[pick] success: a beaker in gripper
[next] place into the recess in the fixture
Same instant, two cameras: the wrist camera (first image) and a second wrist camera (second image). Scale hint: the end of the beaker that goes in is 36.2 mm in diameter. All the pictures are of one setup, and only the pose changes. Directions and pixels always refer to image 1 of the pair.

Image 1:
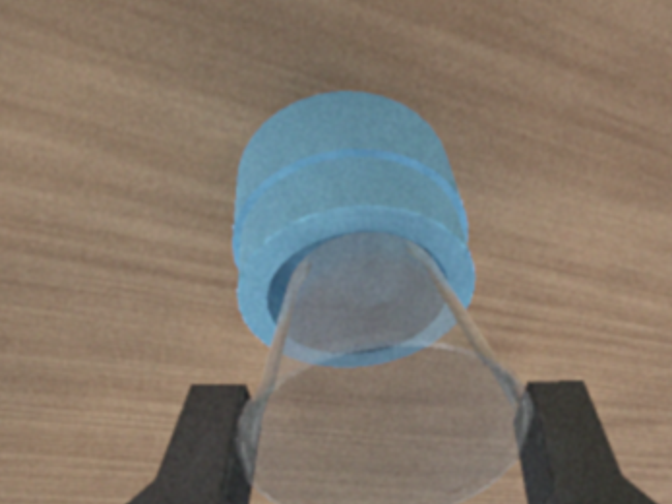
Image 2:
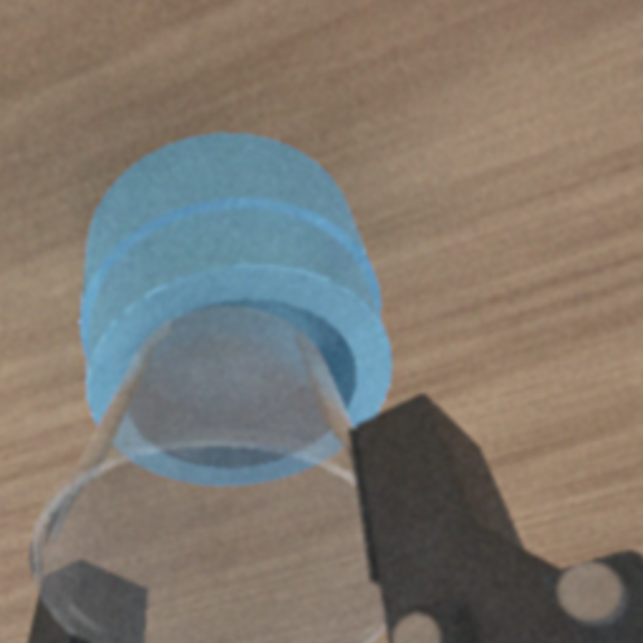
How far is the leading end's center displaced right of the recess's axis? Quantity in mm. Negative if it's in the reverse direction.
1.7

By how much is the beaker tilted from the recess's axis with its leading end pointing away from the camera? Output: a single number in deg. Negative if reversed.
10

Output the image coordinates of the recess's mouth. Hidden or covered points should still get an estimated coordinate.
(358, 300)

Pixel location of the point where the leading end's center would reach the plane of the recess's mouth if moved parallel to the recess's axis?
(363, 283)

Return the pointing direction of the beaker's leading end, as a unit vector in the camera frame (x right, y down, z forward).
[-0.11, -0.66, 0.74]

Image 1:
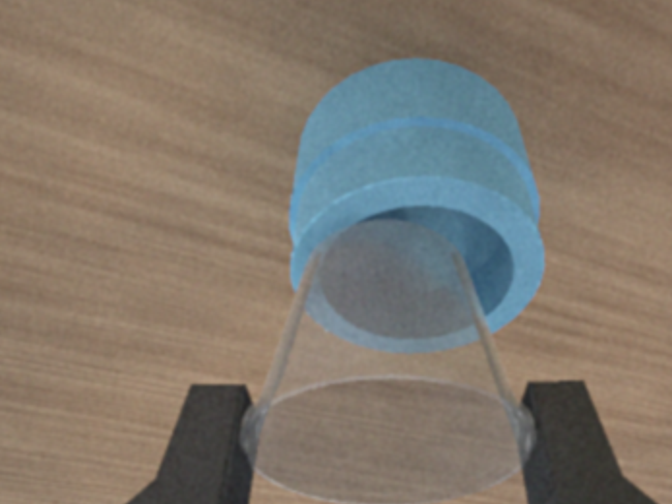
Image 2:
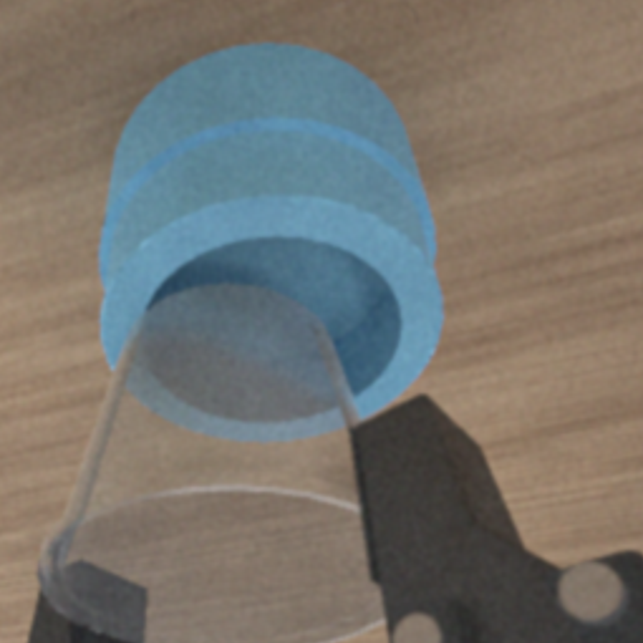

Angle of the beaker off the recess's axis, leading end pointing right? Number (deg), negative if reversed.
0

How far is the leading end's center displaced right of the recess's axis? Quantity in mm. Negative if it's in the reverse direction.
-7.1

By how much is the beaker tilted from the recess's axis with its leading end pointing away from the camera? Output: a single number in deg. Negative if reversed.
0

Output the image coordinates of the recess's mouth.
(416, 281)

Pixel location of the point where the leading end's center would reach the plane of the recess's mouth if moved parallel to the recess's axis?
(385, 273)

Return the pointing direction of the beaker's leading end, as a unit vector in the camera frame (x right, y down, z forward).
[0.00, -0.78, 0.62]

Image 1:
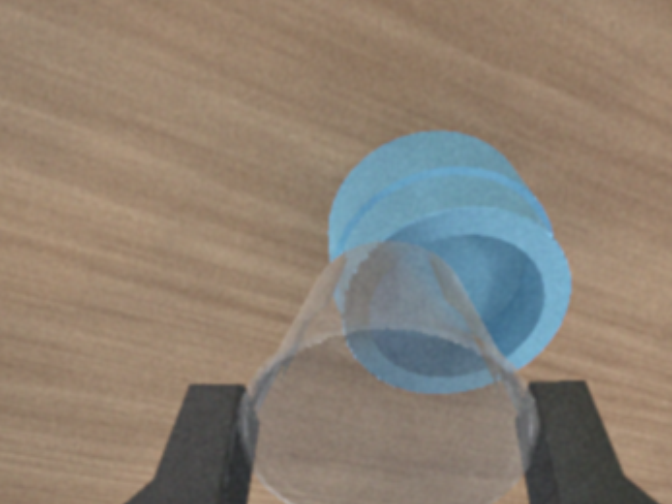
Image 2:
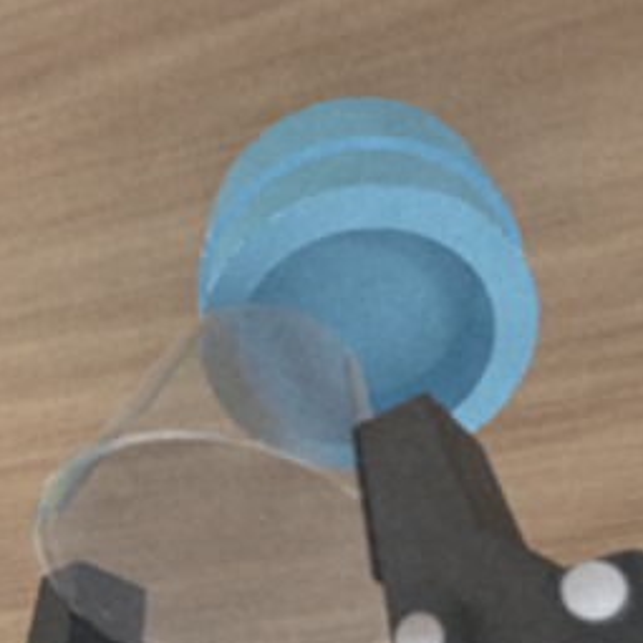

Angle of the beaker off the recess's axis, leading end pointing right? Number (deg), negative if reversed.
6

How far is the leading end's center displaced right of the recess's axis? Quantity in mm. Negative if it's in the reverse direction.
-15.9

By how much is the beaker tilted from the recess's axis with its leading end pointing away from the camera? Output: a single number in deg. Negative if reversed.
5

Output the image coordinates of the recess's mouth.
(457, 313)

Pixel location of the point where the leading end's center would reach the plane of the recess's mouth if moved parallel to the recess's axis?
(386, 299)

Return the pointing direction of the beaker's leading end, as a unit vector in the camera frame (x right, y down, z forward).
[0.02, -0.58, 0.81]

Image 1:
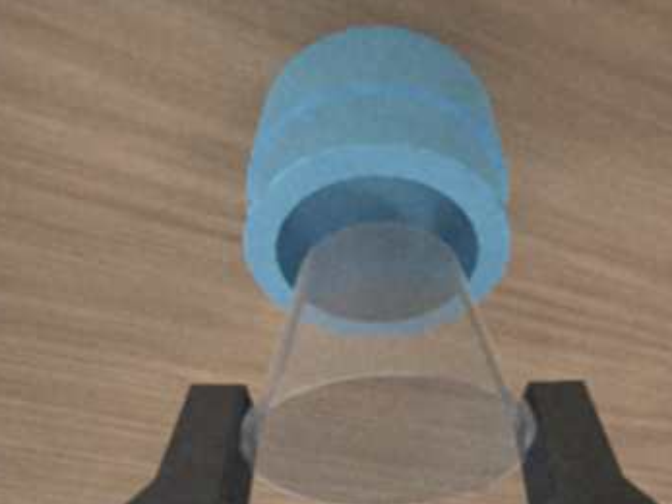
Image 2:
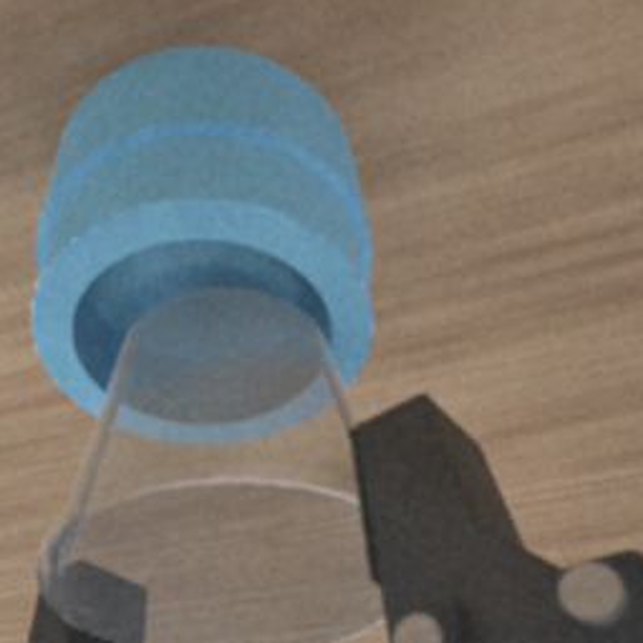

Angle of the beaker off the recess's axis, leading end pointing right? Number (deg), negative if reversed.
-2

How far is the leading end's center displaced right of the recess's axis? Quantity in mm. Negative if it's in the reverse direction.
0.6

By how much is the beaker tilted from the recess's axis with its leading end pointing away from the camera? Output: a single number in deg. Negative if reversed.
1

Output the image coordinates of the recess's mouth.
(377, 259)

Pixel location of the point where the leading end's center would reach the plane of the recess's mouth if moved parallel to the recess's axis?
(380, 275)

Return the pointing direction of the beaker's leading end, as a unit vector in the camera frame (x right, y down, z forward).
[-0.03, -0.77, 0.63]

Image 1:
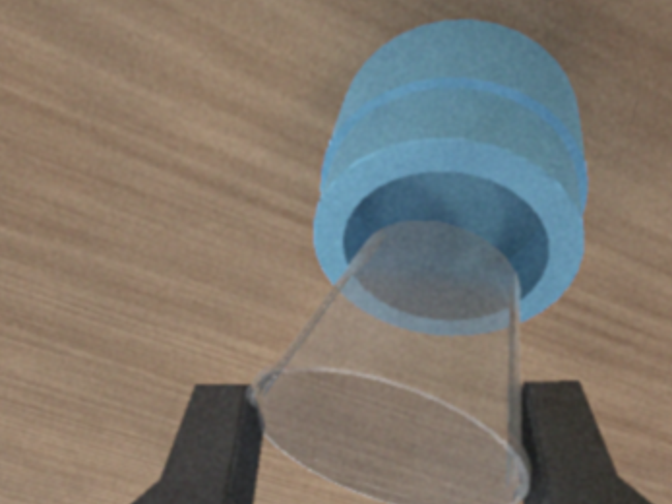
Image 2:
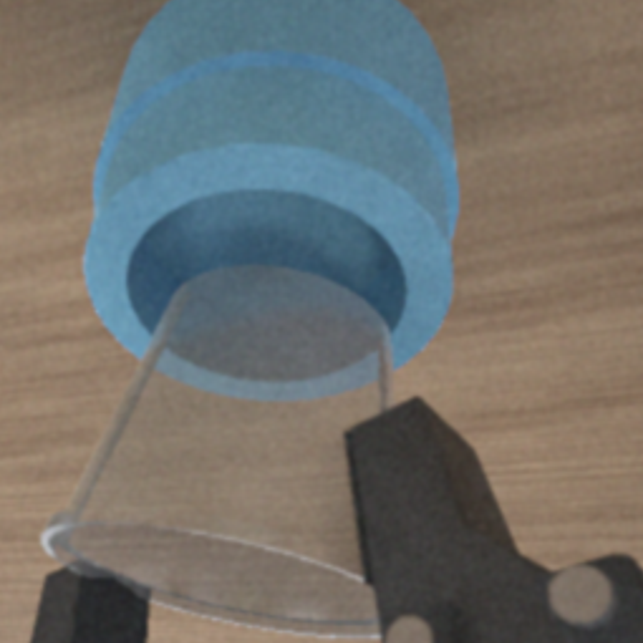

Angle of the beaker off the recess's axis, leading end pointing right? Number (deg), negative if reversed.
9

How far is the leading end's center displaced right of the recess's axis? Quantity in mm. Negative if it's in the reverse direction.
-0.8

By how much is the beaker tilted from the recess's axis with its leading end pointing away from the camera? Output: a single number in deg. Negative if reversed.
-1

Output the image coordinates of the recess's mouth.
(442, 256)

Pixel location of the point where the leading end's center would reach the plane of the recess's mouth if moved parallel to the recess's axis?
(437, 271)

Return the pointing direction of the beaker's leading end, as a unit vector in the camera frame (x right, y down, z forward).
[0.30, -0.76, 0.57]
